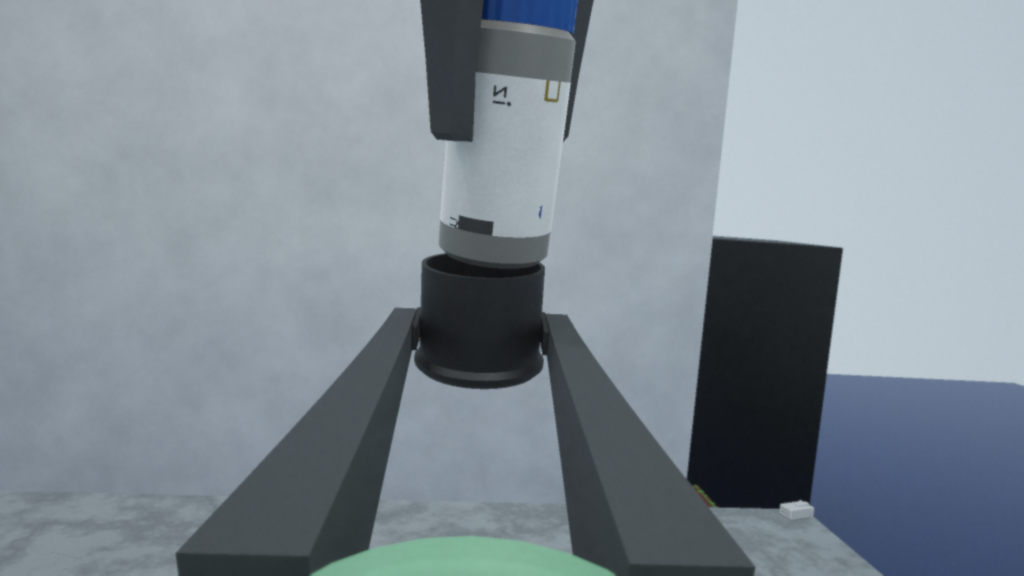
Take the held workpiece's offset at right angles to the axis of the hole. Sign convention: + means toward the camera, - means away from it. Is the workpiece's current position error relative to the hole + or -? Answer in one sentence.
The error is -.

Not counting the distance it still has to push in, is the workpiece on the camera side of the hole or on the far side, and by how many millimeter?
On the far side, 2.8 mm.

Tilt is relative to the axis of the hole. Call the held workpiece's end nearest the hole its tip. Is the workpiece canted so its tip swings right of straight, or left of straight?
Left

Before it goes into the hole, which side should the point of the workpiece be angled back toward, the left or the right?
It should be angled back toward the right.

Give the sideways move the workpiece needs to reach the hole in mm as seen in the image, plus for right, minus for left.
-2.4 mm

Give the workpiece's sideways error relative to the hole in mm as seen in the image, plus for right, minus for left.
+2.4 mm

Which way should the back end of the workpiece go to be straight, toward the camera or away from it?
Away from the camera, by 3.3°.
